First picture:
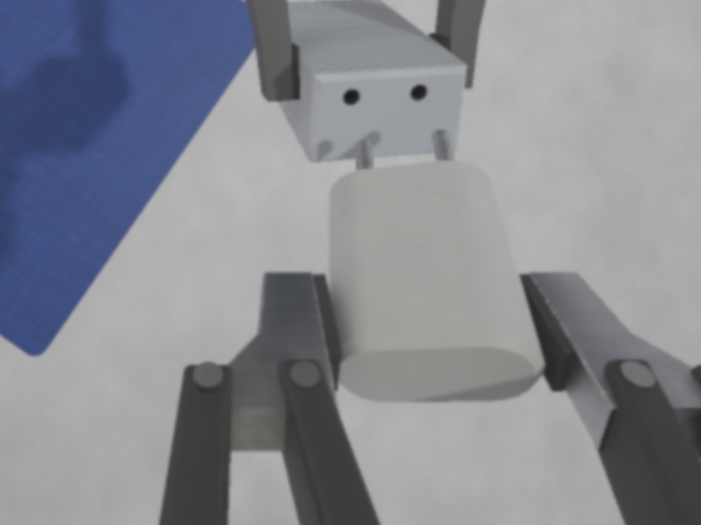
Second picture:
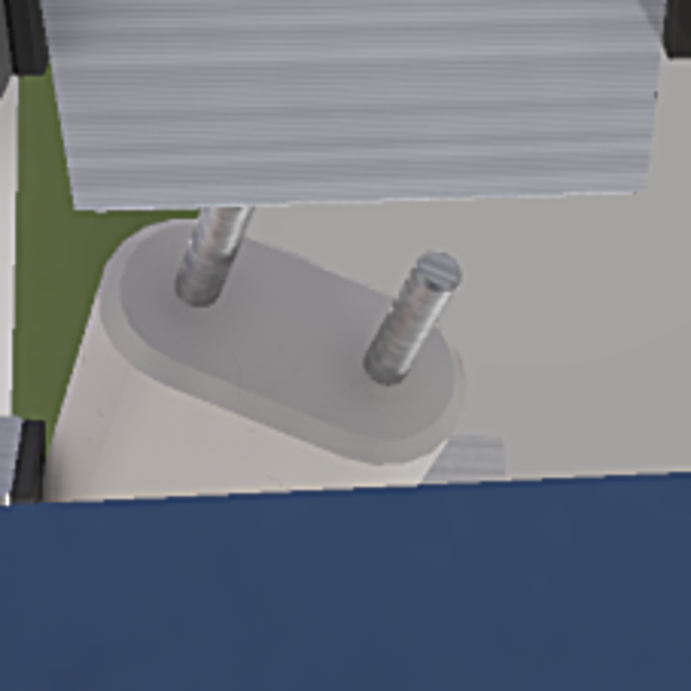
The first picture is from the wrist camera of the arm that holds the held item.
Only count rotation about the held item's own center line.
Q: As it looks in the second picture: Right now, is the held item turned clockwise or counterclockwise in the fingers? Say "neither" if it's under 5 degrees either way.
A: clockwise
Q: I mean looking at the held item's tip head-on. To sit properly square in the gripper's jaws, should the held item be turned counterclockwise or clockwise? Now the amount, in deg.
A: 17 degrees counterclockwise
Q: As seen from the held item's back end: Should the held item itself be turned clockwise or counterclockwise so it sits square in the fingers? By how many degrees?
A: 17 degrees clockwise
